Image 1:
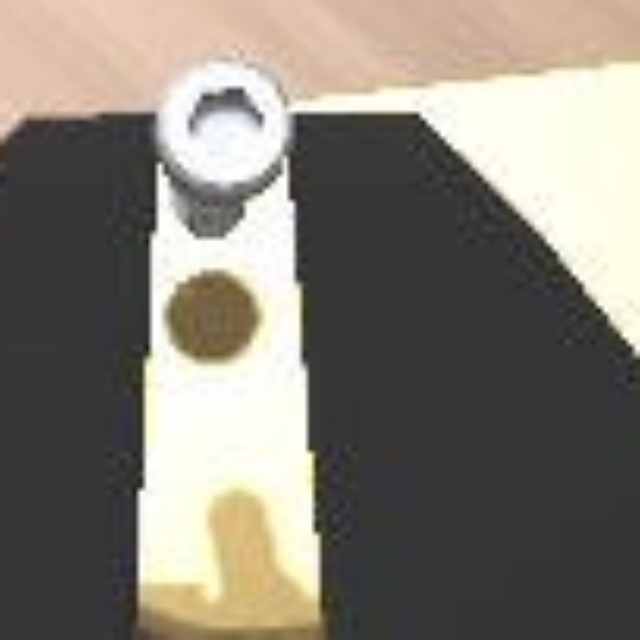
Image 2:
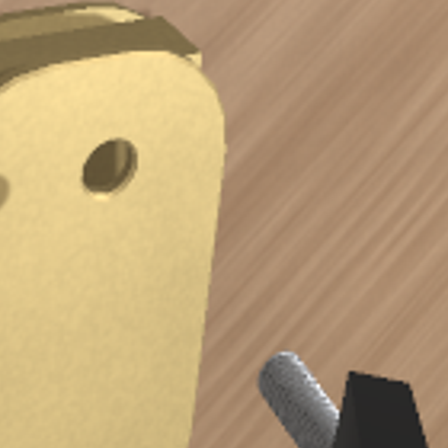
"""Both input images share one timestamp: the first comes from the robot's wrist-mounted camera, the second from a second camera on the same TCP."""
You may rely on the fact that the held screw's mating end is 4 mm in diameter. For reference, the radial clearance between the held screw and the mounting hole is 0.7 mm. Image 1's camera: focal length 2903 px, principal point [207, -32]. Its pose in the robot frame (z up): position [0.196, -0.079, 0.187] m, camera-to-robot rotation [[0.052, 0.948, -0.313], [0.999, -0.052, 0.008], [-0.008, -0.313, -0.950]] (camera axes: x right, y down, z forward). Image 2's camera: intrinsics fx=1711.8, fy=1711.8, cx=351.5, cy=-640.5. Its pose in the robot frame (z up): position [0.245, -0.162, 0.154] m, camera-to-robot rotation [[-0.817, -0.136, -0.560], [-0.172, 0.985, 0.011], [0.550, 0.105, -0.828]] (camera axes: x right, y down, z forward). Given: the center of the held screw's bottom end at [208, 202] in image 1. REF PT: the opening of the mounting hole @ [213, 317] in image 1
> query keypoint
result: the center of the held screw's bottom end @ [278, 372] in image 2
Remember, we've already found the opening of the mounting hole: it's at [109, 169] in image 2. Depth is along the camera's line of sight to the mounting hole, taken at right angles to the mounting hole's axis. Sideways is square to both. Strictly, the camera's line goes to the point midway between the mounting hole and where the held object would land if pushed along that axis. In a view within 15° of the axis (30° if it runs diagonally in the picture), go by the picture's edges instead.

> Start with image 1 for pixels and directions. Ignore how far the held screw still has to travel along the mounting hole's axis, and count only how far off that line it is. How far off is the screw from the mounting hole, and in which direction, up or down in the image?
0.8 mm down

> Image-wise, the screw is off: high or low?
Low

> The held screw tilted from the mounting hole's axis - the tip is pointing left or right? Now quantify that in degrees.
Left, 3°

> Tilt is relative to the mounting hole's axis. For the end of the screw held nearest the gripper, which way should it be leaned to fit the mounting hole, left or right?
left

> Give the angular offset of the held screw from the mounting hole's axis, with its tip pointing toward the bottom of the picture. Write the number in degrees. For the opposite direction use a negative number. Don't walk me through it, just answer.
-3

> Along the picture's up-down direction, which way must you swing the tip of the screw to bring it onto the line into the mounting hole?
Downward
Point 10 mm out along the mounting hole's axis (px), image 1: [211, 283]
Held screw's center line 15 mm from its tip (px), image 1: [222, 139]
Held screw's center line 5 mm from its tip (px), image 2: [307, 414]
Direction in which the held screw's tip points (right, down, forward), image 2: [-0.50, -0.14, 0.85]
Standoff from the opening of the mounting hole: 33.0 mm
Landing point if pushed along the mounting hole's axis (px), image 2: [102, 169]
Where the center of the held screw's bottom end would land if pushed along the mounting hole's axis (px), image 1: [212, 330]
